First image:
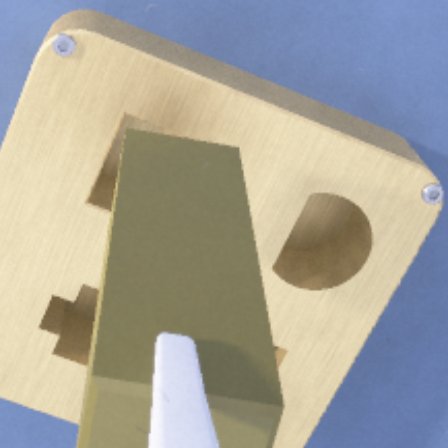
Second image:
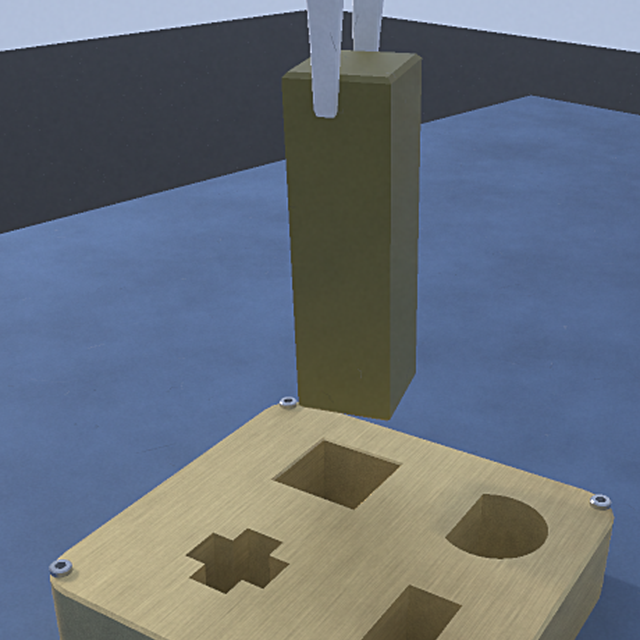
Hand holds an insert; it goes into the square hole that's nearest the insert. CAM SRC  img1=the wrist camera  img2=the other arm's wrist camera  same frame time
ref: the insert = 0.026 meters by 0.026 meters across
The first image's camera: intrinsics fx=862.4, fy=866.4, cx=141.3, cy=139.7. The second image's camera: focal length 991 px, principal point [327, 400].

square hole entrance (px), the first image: [152, 178]
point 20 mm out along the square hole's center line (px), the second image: [338, 410]
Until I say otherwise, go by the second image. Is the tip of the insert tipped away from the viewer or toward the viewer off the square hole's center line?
away
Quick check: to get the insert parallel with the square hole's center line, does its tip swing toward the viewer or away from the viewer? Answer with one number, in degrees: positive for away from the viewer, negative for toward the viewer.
-2
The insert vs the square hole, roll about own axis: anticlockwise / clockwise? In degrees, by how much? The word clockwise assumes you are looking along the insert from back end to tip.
13 degrees anticlockwise
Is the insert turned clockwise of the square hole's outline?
No.
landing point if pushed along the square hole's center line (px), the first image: [170, 152]
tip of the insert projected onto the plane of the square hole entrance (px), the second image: [357, 459]
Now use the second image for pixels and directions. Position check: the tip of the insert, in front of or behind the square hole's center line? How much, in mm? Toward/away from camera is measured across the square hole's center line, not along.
6.4 mm behind
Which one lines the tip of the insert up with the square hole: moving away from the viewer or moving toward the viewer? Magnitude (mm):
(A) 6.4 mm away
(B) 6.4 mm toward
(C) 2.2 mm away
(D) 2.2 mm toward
B
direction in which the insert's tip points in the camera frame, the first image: [0.04, -0.38, 0.92]
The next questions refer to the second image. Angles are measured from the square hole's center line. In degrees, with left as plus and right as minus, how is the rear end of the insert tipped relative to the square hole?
+2°
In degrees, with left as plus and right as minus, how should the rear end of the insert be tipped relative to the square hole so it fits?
-2°
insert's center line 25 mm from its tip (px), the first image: [171, 239]
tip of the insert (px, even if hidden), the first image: [172, 186]
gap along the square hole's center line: 22.3 mm
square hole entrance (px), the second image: [338, 471]
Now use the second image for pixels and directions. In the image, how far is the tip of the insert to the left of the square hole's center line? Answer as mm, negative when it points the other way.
-5.5
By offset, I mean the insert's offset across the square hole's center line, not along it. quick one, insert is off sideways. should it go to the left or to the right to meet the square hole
to the left
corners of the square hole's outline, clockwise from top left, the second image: [273, 479], [323, 438], [401, 463], [353, 508]
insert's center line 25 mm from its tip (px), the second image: [357, 312]
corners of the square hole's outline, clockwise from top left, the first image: [124, 114], [220, 152], [179, 238], [86, 203]
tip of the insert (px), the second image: [358, 392]
